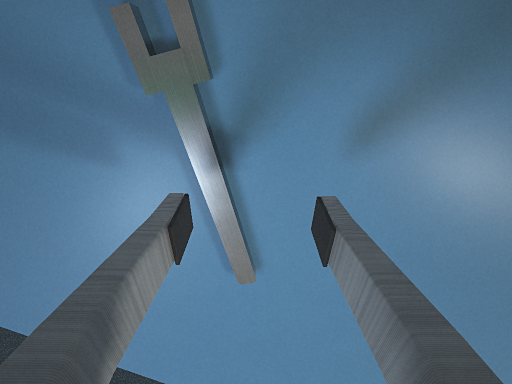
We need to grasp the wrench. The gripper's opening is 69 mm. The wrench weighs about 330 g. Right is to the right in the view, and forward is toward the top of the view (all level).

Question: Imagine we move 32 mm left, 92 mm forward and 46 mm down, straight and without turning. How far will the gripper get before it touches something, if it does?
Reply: About 80 mm
